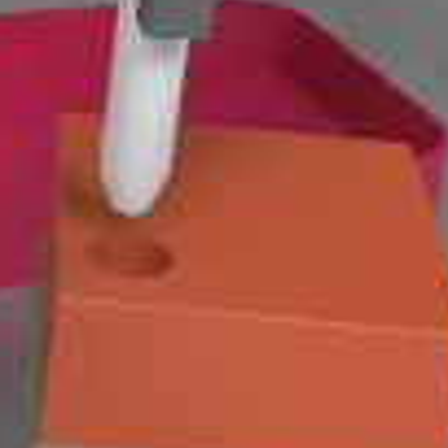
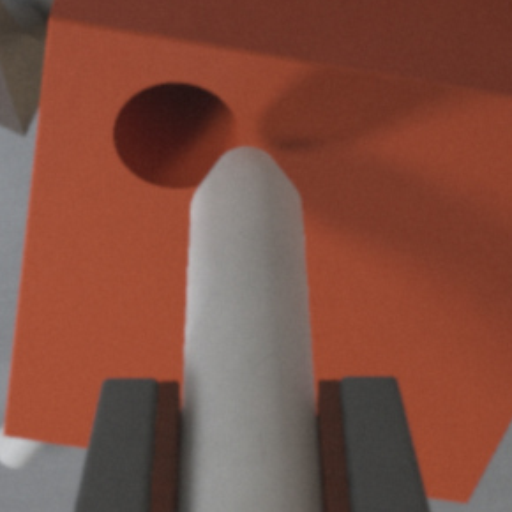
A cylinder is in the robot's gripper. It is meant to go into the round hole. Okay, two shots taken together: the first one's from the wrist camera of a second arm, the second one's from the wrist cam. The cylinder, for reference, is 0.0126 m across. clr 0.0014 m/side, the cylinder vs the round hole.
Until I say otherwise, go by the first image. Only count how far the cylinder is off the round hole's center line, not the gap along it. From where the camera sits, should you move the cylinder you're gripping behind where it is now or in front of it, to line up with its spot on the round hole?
In front

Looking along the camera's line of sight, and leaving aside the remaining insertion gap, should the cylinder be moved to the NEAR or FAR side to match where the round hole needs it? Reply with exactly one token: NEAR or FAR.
NEAR

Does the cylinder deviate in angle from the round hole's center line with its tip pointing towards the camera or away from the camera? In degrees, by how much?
0.0°

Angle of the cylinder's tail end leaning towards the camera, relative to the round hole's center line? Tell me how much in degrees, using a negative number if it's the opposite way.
0.0
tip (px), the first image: [129, 204]
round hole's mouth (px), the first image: [130, 255]
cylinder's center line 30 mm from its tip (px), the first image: [149, 55]
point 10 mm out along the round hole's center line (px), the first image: [137, 207]
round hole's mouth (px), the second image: [175, 137]
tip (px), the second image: [246, 172]
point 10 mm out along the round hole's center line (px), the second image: [172, 185]
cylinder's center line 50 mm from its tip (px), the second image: [249, 505]
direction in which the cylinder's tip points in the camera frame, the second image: [0.05, -0.68, 0.73]
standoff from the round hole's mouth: 5.8 mm
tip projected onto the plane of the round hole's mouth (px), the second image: [245, 144]
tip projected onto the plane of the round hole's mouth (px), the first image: [126, 232]
